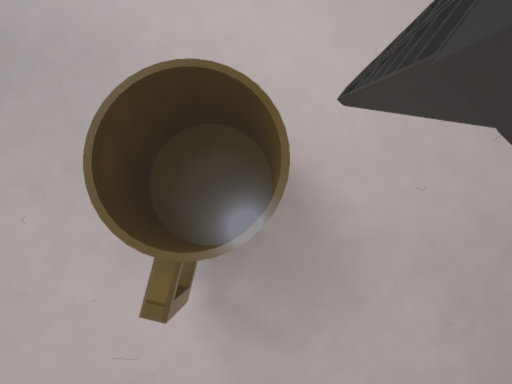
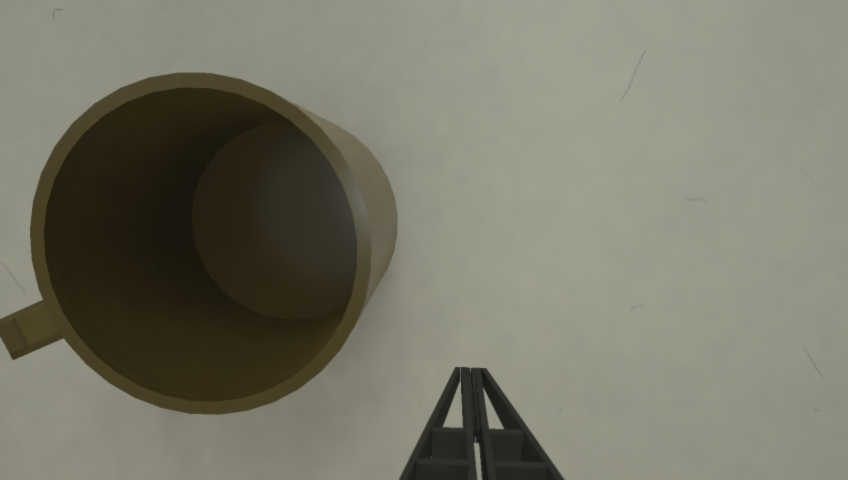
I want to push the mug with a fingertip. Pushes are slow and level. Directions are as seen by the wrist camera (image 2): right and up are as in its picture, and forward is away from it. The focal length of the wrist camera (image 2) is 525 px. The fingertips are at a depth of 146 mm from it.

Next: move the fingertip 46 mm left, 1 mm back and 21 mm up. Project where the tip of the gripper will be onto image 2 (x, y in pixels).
(305, 299)

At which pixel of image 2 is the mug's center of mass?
(248, 237)

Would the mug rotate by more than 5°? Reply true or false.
false

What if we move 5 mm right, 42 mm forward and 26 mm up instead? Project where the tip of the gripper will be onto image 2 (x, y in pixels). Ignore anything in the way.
(475, 272)

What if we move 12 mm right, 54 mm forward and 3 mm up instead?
(490, 328)

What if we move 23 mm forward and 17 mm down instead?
(464, 409)

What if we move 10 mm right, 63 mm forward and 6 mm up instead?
(481, 317)

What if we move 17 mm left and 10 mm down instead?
(409, 408)

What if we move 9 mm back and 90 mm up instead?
(473, 38)

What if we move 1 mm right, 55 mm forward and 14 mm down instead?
(460, 374)

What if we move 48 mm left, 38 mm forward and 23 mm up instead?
(323, 280)
